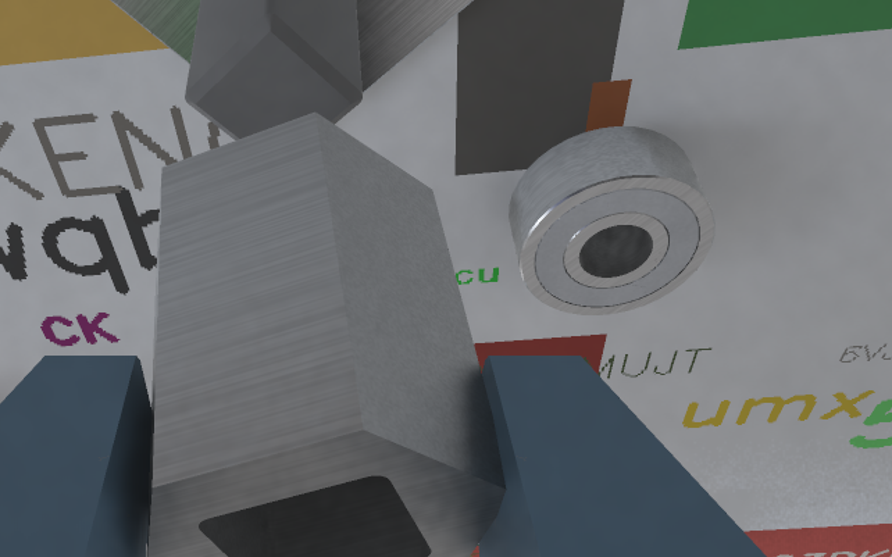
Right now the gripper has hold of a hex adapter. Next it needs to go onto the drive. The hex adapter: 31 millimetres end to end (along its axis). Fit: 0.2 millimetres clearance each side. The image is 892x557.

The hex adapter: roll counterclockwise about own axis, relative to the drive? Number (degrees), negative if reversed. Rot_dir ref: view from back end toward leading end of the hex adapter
-25
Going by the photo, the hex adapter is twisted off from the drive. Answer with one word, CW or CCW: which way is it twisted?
CW
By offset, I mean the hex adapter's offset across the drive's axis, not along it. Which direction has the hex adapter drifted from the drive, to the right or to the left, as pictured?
It has drifted to the right.
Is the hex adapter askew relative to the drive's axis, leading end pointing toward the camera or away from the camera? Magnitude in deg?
1 deg toward
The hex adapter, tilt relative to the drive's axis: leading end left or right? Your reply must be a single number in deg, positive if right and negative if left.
-5
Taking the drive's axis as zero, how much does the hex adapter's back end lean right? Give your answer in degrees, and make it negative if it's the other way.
5
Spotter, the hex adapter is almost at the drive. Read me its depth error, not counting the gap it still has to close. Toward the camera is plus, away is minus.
-5.1 mm
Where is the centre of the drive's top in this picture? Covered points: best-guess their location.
[273, 103]
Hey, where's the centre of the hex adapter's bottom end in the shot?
[288, 234]
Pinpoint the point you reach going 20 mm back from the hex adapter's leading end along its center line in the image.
[307, 414]
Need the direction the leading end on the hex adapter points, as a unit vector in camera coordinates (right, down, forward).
[-0.09, -0.78, 0.62]
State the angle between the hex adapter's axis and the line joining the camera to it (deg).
43
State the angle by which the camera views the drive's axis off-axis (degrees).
33
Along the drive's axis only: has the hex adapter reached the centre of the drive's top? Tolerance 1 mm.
No
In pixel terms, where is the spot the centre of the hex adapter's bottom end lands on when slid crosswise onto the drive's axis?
[269, 189]
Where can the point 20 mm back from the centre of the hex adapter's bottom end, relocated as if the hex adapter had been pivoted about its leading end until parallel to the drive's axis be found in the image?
[284, 411]
